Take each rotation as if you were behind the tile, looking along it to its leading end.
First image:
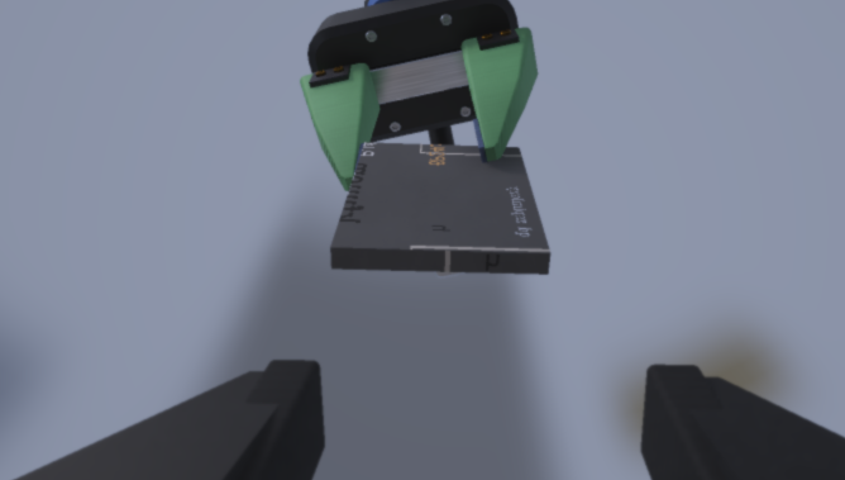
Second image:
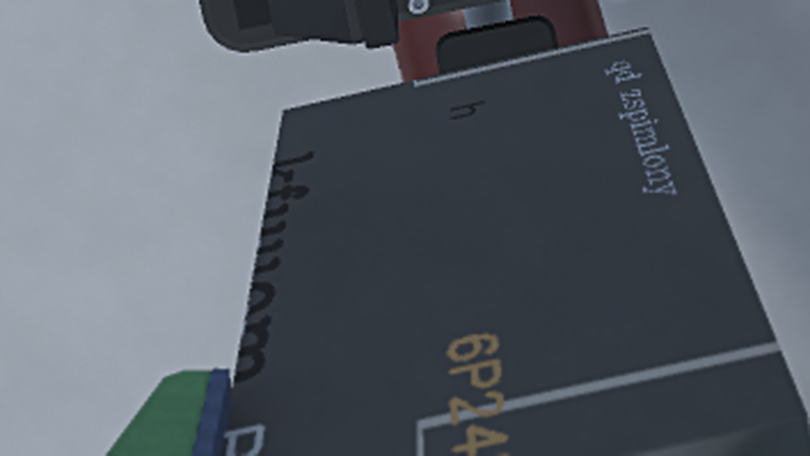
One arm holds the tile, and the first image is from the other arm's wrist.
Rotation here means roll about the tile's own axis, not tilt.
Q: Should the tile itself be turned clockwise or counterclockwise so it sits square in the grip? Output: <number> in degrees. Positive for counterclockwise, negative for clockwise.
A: -14.1
